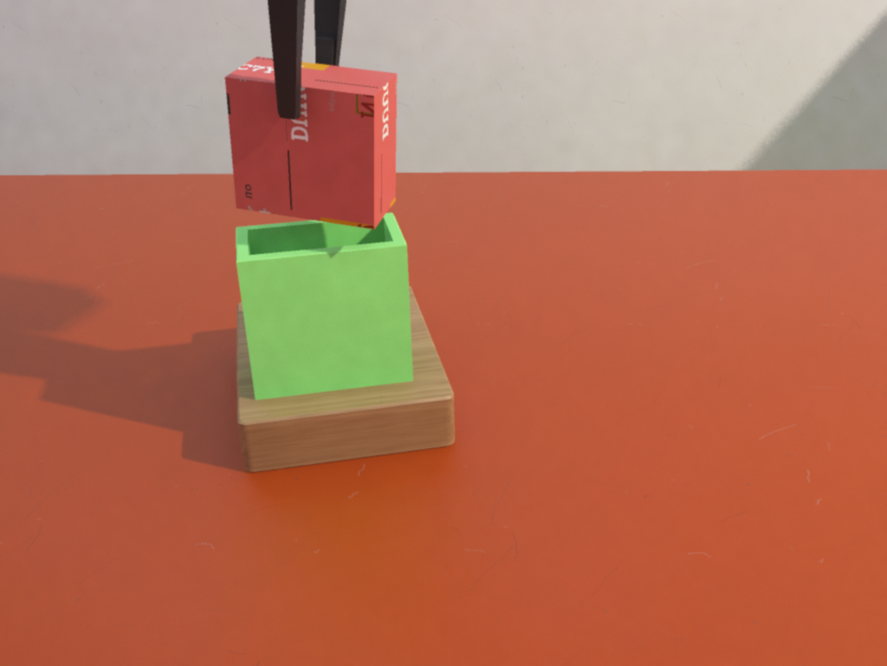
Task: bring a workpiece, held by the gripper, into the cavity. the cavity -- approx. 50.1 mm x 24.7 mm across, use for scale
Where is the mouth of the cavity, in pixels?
[319, 235]
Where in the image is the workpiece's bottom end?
[317, 204]
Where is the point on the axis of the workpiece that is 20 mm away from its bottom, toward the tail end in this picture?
[315, 149]
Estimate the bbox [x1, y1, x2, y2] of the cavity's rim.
[247, 217, 393, 255]
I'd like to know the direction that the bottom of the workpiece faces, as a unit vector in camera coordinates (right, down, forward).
[-0.04, 0.84, 0.54]
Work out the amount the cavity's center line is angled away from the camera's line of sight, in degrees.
68.7°
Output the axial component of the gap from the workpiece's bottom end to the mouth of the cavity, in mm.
13 mm
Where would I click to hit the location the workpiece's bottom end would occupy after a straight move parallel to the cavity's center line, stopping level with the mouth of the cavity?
[320, 240]
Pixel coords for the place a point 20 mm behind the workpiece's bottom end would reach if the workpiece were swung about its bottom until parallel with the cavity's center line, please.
[311, 148]
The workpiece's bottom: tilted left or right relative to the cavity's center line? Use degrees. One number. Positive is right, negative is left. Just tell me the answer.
-2.9
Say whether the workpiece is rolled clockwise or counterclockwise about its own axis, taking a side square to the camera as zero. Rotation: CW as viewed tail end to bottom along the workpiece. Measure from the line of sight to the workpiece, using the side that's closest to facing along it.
Clockwise
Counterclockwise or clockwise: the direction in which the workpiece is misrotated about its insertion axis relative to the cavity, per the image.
clockwise
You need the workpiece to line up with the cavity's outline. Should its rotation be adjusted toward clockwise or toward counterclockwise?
It should be adjusted toward counterclockwise.
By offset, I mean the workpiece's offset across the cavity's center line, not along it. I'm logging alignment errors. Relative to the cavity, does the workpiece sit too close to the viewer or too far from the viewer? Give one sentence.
It sits too close to the viewer.
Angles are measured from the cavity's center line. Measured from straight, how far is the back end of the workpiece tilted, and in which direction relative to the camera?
5.4°, toward the camera
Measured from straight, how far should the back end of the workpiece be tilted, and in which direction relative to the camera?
5.4°, away from the camera
